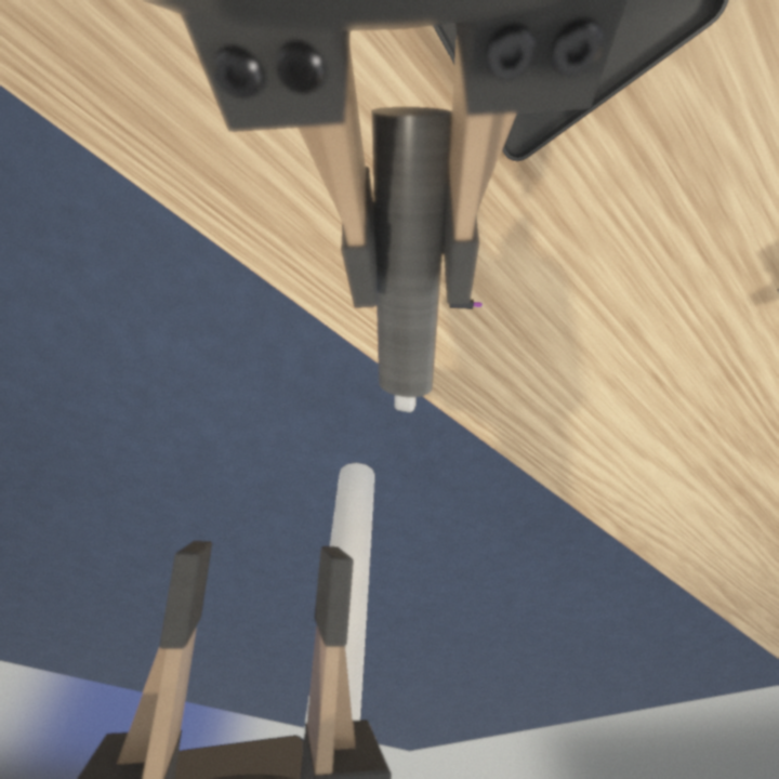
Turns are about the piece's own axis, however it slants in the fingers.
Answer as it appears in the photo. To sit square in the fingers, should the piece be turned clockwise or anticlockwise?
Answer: anticlockwise
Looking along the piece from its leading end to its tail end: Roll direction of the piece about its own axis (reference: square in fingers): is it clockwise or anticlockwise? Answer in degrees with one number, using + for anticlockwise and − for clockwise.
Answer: 16
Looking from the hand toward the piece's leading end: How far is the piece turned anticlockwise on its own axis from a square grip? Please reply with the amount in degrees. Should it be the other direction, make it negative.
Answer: -16
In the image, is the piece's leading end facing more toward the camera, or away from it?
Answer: away
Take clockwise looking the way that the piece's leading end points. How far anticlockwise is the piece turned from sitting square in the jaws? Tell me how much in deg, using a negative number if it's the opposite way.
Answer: -16
